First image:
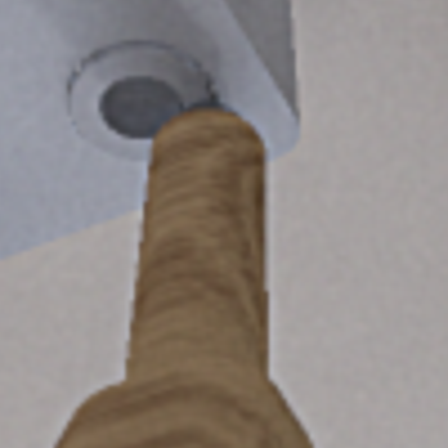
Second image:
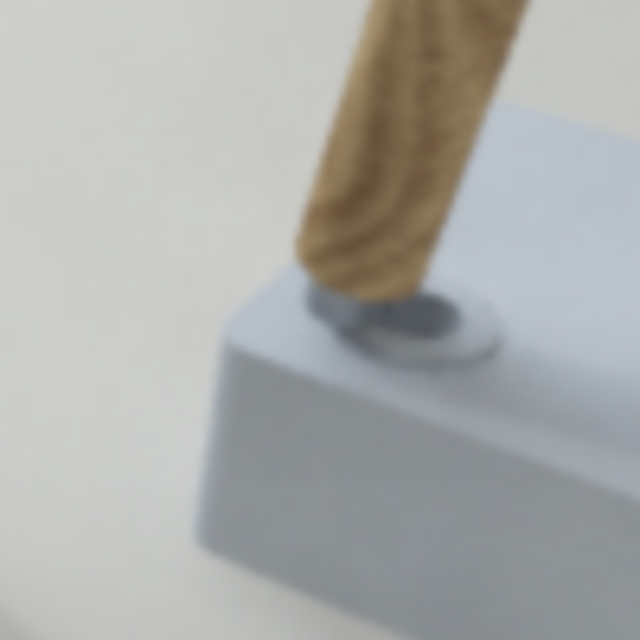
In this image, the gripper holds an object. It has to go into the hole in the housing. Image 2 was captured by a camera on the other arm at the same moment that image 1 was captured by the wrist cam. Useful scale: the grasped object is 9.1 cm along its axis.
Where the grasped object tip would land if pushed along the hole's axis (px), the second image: (340, 321)
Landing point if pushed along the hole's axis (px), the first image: (209, 120)
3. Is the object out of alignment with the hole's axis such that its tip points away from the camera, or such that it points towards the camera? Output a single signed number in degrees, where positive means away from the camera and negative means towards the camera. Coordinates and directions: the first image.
8
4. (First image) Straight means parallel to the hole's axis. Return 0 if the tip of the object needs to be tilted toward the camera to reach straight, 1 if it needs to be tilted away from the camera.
0
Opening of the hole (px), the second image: (415, 313)
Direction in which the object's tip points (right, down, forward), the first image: [0.05, -0.58, 0.81]
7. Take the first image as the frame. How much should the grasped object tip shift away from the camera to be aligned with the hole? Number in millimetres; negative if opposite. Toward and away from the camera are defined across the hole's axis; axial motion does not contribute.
-1.6
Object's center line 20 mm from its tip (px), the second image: (404, 131)
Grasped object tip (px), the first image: (209, 130)
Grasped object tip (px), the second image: (343, 306)
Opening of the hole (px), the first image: (141, 108)
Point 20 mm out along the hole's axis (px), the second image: (457, 128)
